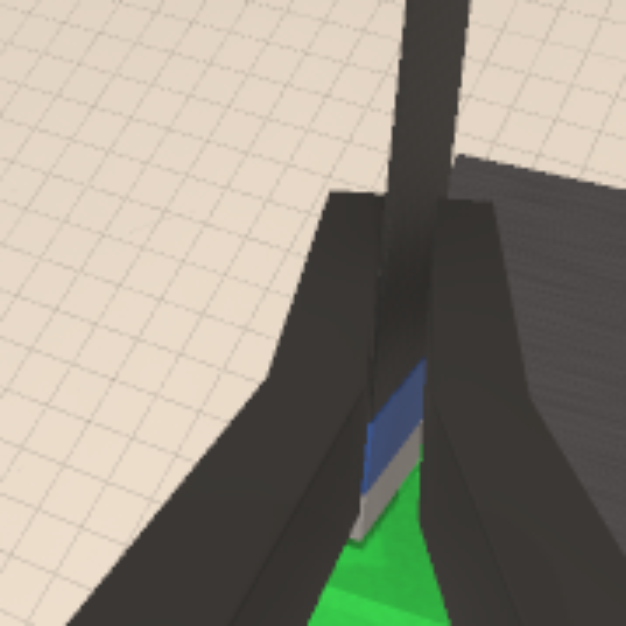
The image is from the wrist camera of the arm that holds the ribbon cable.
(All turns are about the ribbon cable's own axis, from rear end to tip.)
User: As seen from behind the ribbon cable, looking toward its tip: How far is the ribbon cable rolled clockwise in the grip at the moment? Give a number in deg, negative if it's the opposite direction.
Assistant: 19
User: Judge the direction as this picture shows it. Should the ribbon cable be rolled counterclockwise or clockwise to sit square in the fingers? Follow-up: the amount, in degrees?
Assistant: 19 degrees counterclockwise
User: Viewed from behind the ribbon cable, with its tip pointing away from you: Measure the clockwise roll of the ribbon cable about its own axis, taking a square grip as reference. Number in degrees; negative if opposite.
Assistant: 19
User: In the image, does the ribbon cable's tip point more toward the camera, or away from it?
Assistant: Away
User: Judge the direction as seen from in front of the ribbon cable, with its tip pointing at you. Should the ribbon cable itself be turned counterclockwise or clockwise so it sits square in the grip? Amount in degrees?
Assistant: 19 degrees clockwise
